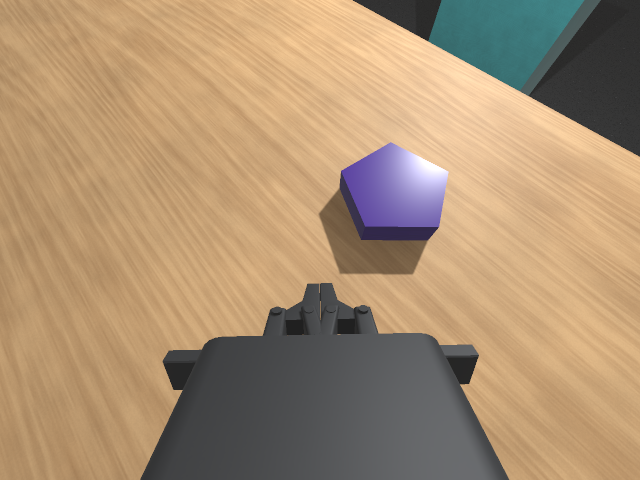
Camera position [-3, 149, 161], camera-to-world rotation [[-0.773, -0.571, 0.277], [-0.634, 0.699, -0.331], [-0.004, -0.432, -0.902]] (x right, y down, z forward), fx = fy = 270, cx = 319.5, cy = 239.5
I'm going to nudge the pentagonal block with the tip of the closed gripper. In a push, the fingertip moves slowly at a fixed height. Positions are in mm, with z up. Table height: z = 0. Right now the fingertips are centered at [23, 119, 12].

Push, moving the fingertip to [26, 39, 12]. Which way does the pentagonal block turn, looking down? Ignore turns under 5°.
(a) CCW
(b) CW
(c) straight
c

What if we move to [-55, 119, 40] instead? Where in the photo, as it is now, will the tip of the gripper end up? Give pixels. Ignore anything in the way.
[477, 397]

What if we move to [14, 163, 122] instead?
[155, 367]
